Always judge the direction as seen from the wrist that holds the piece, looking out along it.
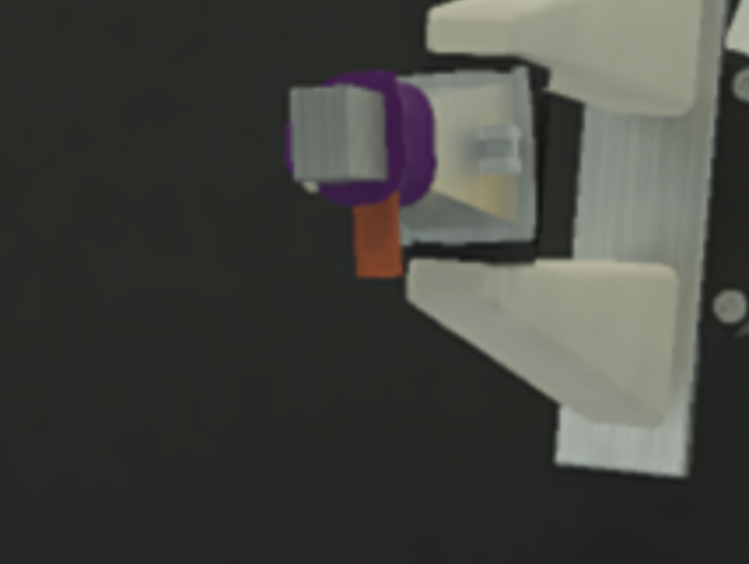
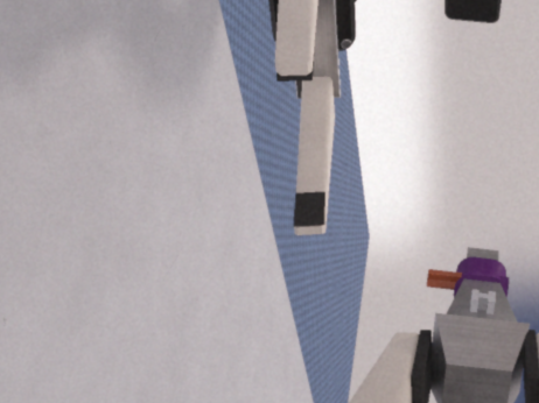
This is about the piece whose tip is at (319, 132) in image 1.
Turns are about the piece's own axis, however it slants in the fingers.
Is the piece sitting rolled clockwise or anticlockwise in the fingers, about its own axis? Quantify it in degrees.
7.1° clockwise
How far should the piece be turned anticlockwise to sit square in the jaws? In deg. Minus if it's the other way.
7.1
